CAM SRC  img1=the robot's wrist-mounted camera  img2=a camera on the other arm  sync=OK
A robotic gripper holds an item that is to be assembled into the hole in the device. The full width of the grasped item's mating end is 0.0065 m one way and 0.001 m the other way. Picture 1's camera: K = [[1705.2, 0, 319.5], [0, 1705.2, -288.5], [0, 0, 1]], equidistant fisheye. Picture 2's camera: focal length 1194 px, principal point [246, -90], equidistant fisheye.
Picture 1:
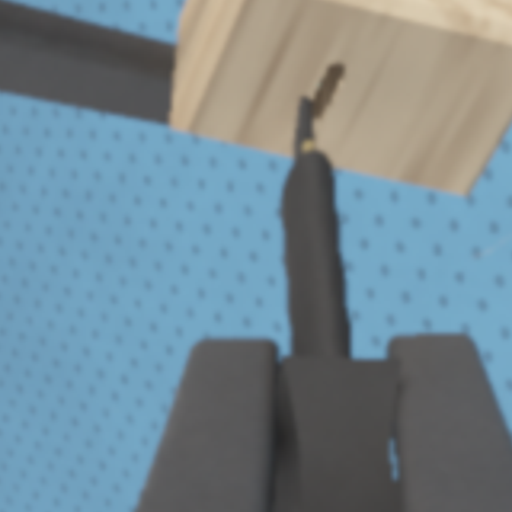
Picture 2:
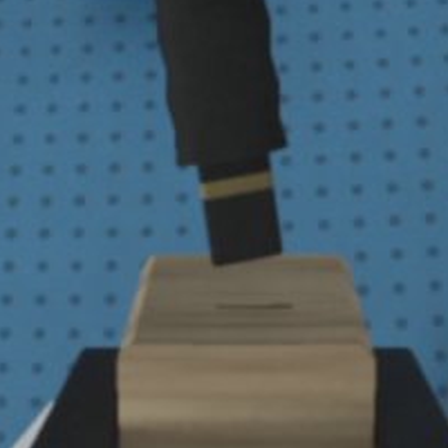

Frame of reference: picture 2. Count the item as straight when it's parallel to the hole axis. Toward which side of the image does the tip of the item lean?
Right

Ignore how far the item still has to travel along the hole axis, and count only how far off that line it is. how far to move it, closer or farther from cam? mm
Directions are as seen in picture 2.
farther, 2.5 mm

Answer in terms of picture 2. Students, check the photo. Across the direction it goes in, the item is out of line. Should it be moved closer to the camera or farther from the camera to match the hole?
Farther

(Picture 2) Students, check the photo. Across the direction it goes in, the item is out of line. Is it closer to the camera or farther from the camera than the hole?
Closer
